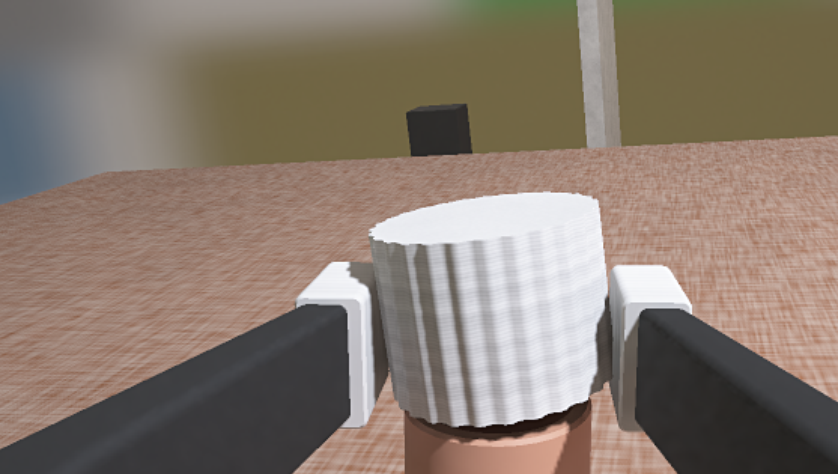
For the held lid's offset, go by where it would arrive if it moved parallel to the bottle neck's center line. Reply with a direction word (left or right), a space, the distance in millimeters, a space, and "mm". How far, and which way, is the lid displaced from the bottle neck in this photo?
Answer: right 1.2 mm
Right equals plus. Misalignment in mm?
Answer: 1.2 mm
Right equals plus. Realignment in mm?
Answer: -1.2 mm
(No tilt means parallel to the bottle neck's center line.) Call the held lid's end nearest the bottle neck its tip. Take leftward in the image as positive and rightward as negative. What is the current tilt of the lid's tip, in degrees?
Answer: -8°
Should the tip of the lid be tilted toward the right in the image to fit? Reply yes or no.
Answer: no
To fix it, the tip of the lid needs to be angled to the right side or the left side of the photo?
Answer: It needs to be angled to the left side.
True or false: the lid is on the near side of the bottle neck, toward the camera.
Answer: False
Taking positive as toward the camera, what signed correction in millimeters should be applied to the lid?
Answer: +1.5 mm
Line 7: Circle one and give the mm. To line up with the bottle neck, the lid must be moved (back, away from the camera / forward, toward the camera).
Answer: Forward, toward the camera, 1.5 mm
